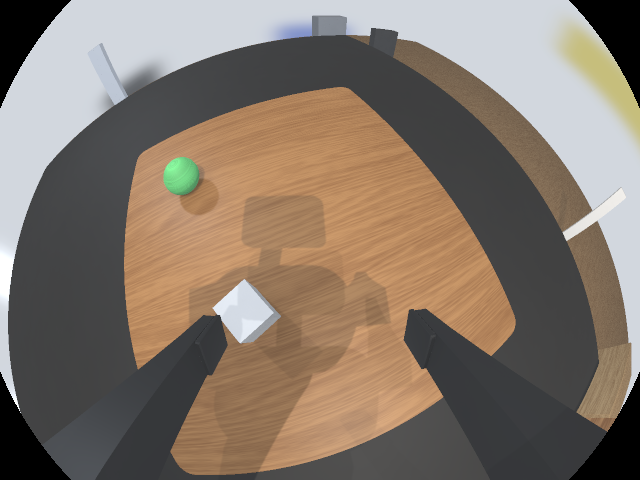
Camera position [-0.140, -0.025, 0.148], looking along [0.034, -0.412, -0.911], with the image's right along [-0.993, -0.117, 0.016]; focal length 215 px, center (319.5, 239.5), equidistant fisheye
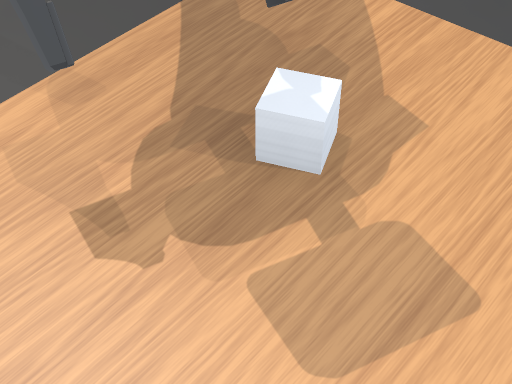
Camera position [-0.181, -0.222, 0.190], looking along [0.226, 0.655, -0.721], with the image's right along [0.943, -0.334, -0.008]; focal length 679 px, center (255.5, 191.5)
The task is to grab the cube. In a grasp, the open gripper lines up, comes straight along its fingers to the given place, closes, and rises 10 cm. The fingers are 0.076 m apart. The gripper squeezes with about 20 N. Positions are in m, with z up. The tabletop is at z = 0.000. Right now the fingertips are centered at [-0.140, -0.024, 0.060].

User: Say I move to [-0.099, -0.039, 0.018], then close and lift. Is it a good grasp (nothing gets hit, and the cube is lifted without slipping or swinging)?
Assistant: Yes.

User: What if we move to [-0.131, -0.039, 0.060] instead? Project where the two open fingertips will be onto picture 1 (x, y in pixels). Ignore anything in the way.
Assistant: [212, 294] and [387, 290]

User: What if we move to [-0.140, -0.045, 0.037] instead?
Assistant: [249, 293] and [390, 288]

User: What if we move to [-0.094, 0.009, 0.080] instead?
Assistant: [112, 367] and [279, 409]

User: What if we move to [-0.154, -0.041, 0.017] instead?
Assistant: [279, 309] and [399, 303]

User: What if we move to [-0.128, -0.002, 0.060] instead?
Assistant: [195, 370] and [376, 375]

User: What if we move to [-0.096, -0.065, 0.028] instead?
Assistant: [199, 254] and [314, 252]

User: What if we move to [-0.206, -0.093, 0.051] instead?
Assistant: [382, 216] and [483, 217]

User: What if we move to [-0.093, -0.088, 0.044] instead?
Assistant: [195, 210] and [314, 204]
